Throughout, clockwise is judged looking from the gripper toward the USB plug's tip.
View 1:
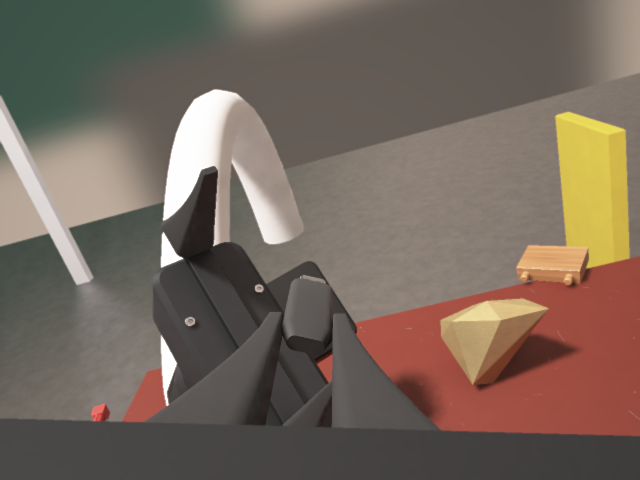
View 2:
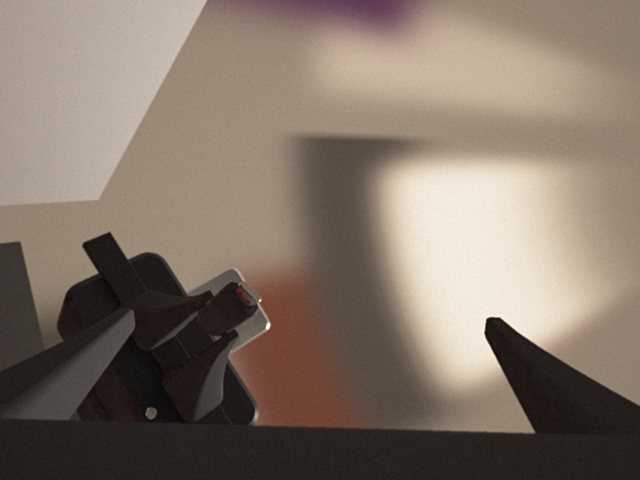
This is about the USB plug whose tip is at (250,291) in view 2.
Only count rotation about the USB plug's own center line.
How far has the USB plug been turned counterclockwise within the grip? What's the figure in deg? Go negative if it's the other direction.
-12
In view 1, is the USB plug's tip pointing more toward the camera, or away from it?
away
